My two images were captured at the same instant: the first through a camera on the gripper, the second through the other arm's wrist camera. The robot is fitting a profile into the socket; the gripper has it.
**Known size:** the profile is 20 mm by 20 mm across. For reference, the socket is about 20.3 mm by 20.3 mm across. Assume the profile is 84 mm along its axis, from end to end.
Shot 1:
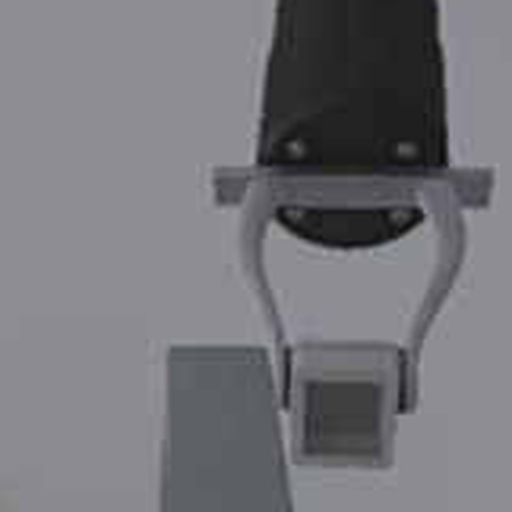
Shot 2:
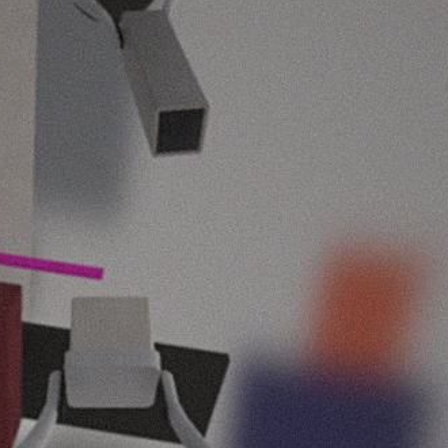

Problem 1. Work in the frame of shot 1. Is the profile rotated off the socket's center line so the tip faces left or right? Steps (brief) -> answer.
Tip at (217, 393)
30 mm back along its center line: (220, 458)
If it were straight, that would be at (201, 441)
The difference has a component of 20.6 px right
At about 5.66 px/mm, that's 20.6 / 5.66 = 3.6 mm
Its back end leans asin(3.6 / 30) = 7° that way, so its tip points left
Answer: Left

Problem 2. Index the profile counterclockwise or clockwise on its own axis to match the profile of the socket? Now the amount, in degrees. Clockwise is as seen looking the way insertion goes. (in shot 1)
Counterclockwise, 1°

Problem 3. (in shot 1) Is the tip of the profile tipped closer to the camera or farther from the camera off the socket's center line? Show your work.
If it were straight, the profile would be seen about 17° from end-on
It's seen about 22° from end-on
Its back end leans 22 - 17 = 5° farther from the camera, so its tip points closer to the camera
Answer: Closer

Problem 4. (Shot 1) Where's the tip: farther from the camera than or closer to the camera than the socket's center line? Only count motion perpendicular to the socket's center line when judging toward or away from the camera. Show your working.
Shot 1: tip at (217, 393), socket at (343, 420)
Shot 2: tip at (179, 131), socket at (110, 319)
Let g be the gap along the axis, d the offset away from shot 1's camera, and s the offset to the right in shot 1
s ≈ -28.8 mm
In shot 1 it looks -5.8 mm out along the axis: 0.3 g + 0.94 d + 0.15 s = -5.8
In shot 2 it looks 69.6 mm out along the axis: 0.83 g - 0.56 d - 0.04 s = 69.6
Solving: g = 67.0 mm, d = -23.0 mm
Answer: Closer

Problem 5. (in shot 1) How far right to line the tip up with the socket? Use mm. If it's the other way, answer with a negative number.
28.8

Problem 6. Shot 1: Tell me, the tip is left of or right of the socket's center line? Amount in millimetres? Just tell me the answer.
Left, 28.8 mm
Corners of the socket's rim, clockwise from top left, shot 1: (305, 380), (386, 382), (381, 458), (302, 455)
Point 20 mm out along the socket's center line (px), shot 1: (344, 444)
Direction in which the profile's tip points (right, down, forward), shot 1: [0.02, -0.49, 0.87]
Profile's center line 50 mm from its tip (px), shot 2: (155, 68)
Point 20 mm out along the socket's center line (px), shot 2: (109, 274)
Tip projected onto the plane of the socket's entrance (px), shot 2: (197, 272)
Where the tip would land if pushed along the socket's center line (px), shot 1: (242, 318)

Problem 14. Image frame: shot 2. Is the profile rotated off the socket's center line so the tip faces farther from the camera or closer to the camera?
Closer

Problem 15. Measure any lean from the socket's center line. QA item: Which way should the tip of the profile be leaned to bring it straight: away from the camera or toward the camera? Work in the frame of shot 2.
The tip should be leaned 5° away from the camera.
